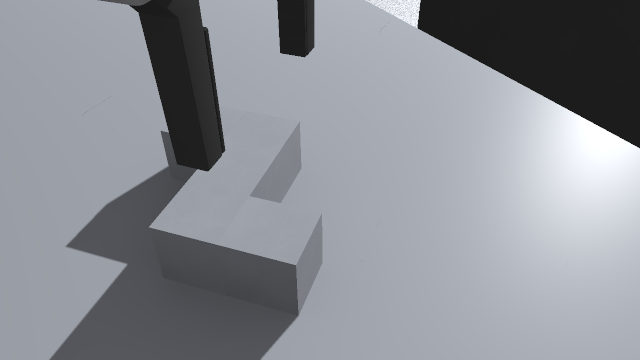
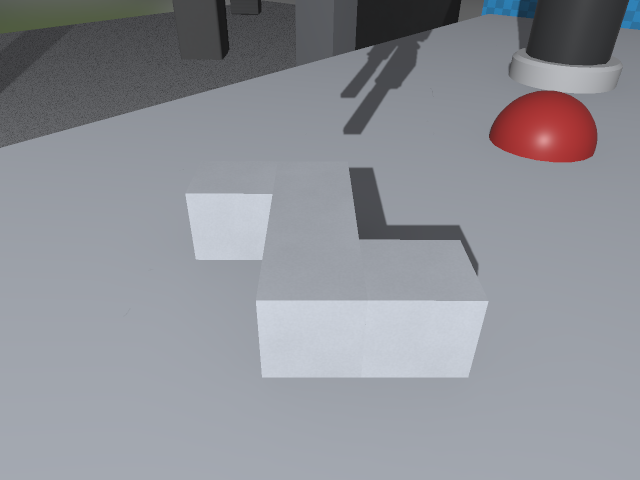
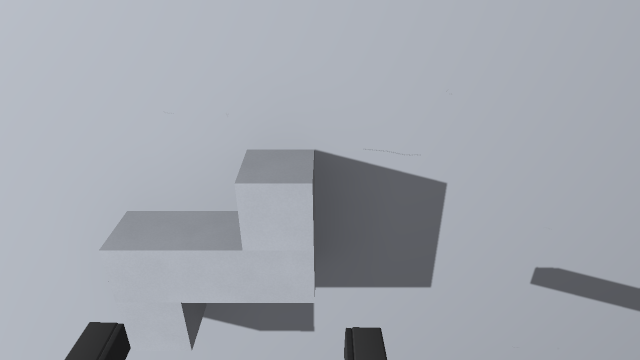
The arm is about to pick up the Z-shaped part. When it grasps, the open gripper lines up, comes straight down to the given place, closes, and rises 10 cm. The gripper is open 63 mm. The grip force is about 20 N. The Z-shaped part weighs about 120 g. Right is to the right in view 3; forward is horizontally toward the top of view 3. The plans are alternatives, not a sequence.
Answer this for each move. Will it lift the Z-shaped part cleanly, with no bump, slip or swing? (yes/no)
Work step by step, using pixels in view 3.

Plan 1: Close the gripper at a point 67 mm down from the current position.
Open fingertips: [190, 208] and [338, 211]
Their height above the table: 17 mm
Way in: clear.
The fingers overlap it by 12 mm from their tips.
Width at the pads: 29 mm
Once gripped, the pads press on it head-on.
Weight: about 120 g
Center of mass: [218, 255], 40 mm horizontally from the middle of where it's gripped
The pads can hold that.
Answer: yes

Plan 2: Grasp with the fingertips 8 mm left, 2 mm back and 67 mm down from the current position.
Open fingertips: [173, 211] and [320, 214]
Their height above the table: 17 mm
Way in: clear.
The fingers overlap it by 13 mm from their tips.
Width at the pads: 30 mm
Once gripped, the pads press on it about 5° from head-on.
Weight: about 120 g
Center of mass: [218, 255], 39 mm horizontally from the middle of where it's gripped
The pads can hold that.
Answer: yes

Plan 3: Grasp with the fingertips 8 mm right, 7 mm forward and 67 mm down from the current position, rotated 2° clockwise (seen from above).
Open fingertips: [206, 191] and [357, 198]
Their height above the table: 17 mm
Way in: clear.
The fingers overlap it by 13 mm from their tips.
Width at the pads: 29 mm
Once gripped, the pads press on it head-on.
Weight: about 120 g
Center of mass: [218, 255], 45 mm horizontally from the middle of where it's gripped
The pads can hold that.
Answer: yes

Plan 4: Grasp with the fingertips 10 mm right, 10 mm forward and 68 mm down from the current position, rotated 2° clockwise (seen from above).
Open fingertips: [210, 186] and [361, 192]
Their height above the table: 16 mm
Way in: clear.
The fingers overlap it by 14 mm from their tips.
Width at the pads: 29 mm
Once gripped, the pads press on it head-on.
Weight: about 120 g
Center of mass: [218, 255], 47 mm horizontally from the middle of where it's gripped
The pads can hold that.
Answer: yes

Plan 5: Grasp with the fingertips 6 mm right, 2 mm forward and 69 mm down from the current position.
Open fingertips: [205, 202] and [353, 205]
Their height above the table: 16 mm
Way in: clear.
The fingers overlap it by 14 mm from their tips.
Width at the pads: 29 mm
Once gripped, the pads press on it head-on.
Weight: about 120 g
Center of mass: [218, 255], 42 mm horizontally from the middle of where it's gripped
The pads can hold that.
Answer: yes
